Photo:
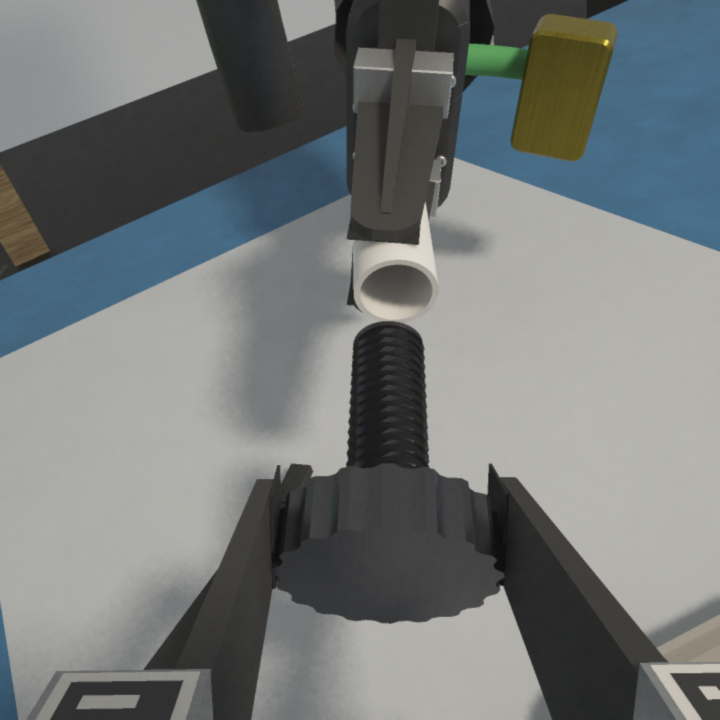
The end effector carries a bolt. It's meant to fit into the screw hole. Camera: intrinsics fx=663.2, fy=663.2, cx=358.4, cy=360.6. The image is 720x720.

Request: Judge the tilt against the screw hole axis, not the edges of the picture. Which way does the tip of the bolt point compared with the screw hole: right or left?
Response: Right

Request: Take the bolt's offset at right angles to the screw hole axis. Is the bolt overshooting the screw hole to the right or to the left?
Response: left

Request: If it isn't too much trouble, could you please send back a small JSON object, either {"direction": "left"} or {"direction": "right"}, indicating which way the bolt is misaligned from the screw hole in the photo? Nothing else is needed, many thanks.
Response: {"direction": "left"}

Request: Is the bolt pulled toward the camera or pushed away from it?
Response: pushed

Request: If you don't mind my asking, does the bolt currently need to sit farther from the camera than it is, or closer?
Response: closer
